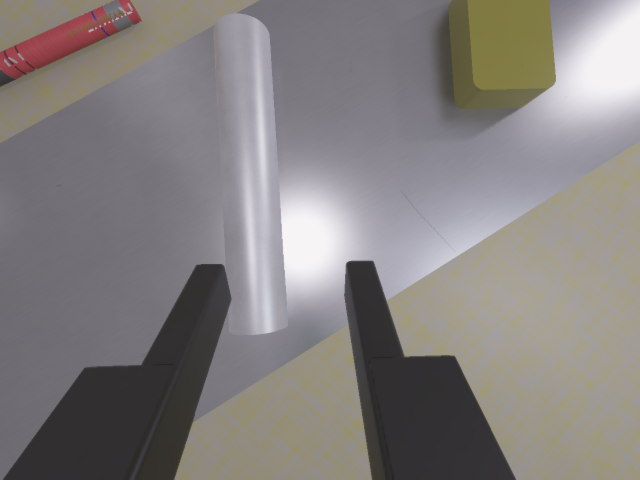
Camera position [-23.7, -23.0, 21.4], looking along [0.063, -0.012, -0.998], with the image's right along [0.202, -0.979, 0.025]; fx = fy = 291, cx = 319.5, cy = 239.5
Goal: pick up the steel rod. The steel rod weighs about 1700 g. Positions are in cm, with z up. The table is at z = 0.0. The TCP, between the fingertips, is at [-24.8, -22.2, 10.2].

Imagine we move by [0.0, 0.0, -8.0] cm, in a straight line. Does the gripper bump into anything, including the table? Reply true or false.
true
